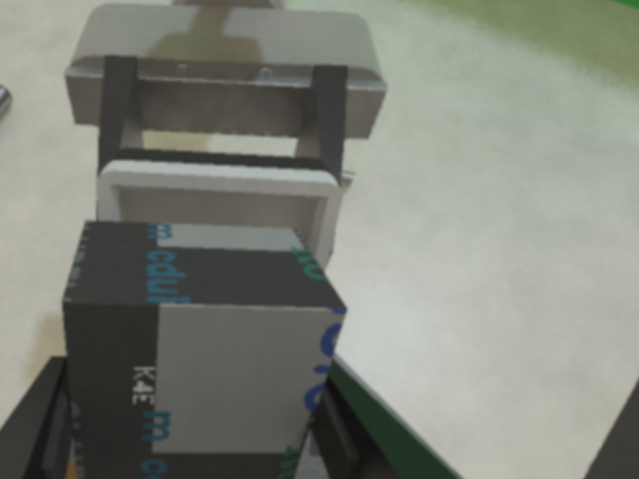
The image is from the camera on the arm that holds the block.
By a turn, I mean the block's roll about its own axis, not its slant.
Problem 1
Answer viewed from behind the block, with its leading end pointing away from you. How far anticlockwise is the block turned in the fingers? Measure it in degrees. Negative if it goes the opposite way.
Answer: -2
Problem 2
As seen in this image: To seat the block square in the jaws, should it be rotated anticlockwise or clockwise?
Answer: Anticlockwise
